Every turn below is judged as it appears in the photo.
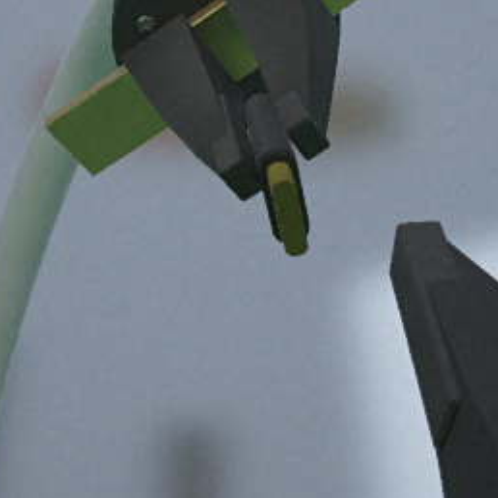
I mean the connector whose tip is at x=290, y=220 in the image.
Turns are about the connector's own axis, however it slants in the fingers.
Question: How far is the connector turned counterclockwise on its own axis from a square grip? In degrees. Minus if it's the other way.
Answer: -22

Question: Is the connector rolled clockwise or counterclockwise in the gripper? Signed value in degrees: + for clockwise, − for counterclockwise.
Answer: 22
